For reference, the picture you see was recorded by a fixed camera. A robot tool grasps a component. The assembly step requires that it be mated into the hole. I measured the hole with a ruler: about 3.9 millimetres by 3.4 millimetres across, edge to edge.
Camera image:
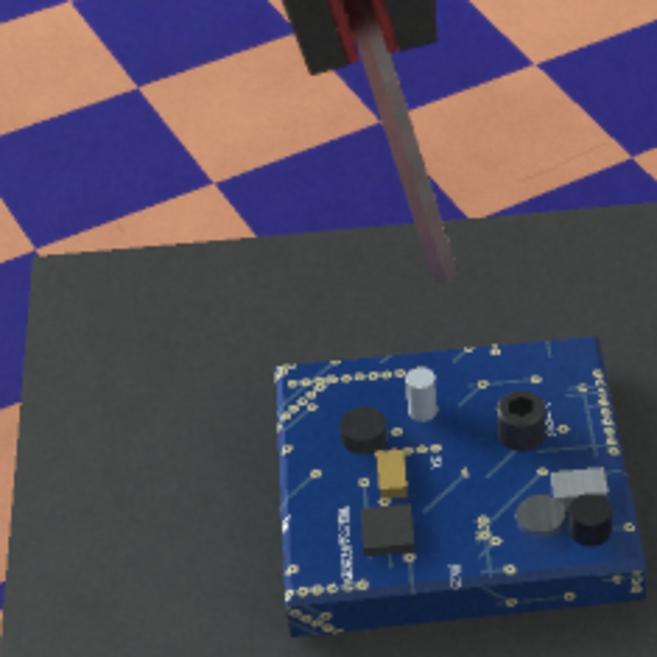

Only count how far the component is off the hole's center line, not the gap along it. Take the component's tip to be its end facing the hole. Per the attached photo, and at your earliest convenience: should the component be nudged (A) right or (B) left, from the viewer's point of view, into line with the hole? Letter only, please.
A
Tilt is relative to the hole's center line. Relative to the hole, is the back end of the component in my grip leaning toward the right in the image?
No
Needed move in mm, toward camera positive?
-2 mm
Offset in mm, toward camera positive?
2 mm
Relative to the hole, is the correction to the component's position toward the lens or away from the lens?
Away from the lens
